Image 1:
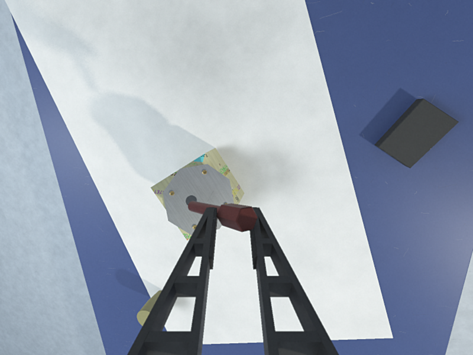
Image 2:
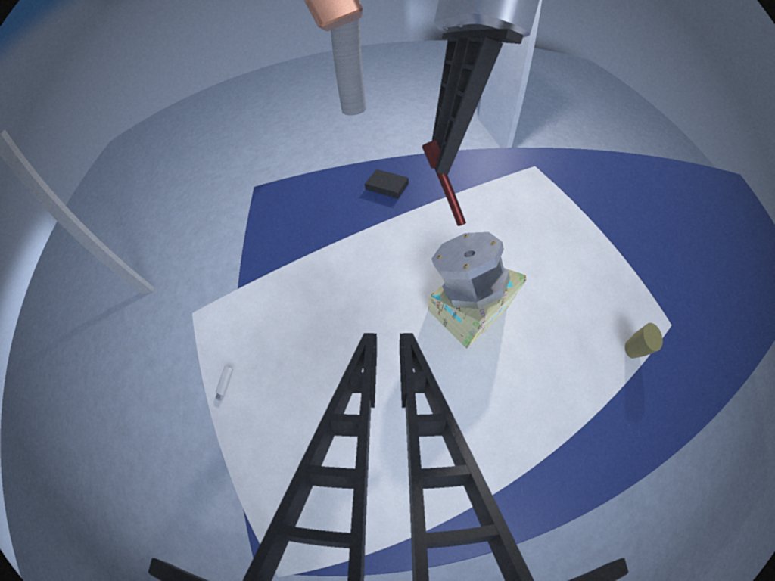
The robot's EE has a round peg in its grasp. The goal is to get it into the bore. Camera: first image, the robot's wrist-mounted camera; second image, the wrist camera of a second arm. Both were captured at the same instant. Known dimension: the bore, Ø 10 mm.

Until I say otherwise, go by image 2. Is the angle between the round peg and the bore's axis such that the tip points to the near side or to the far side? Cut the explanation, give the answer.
Near side

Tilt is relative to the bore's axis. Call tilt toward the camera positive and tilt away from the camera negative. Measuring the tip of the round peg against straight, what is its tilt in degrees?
+18.9°
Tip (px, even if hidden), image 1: (192, 206)
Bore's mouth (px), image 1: (191, 200)
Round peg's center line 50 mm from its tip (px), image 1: (226, 214)
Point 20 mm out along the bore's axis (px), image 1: (192, 203)
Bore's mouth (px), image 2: (469, 253)
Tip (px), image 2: (462, 224)
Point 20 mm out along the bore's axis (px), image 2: (463, 233)
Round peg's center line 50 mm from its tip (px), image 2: (438, 166)
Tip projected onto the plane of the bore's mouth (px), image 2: (471, 253)
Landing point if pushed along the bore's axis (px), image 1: (190, 202)

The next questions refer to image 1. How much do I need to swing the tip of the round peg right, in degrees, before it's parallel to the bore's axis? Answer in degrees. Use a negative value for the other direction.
+19.1
